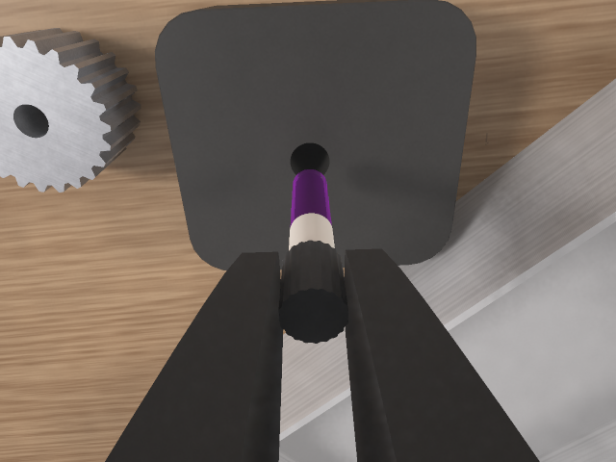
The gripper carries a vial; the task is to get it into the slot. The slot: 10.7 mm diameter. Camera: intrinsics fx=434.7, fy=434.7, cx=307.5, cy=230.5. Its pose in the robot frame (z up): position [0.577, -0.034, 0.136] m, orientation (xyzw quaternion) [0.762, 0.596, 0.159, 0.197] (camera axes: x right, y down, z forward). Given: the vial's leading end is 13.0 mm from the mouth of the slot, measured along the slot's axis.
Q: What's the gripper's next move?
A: It's lined up and straight, so guide it straight in.
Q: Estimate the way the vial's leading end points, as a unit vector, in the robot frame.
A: [0.00, 0.00, -1.00]
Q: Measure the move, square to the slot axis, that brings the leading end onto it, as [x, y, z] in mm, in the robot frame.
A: [-0.7, 0.4, 0.0]
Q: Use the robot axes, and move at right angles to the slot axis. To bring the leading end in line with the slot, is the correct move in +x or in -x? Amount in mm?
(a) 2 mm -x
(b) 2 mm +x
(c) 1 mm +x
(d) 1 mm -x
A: d
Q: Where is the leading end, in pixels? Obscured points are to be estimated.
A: (309, 183)
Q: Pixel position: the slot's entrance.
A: (309, 161)
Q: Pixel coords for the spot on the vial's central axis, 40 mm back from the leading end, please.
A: (312, 280)
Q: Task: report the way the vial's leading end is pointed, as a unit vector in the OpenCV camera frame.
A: [-0.01, -0.49, 0.87]
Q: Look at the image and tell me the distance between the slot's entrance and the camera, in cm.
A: 11.9 cm
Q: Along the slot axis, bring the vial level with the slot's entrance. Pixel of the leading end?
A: (309, 164)
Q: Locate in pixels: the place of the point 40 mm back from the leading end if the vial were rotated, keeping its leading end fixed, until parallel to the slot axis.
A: (312, 280)
